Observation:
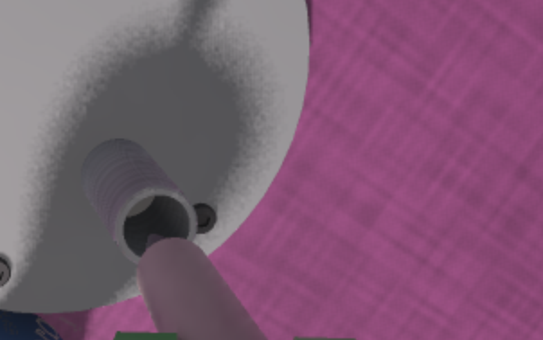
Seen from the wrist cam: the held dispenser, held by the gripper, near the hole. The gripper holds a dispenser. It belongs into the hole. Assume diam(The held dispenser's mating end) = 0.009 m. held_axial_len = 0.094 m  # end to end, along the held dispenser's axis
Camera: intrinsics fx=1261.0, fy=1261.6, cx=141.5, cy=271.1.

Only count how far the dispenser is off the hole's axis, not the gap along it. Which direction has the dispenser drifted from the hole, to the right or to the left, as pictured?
It has drifted to the left.
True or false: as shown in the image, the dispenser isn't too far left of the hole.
False
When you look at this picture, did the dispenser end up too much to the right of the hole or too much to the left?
left
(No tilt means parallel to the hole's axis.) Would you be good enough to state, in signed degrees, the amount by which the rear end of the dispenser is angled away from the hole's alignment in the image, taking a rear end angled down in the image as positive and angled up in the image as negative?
-7°
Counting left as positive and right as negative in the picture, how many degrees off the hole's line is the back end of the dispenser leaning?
6°
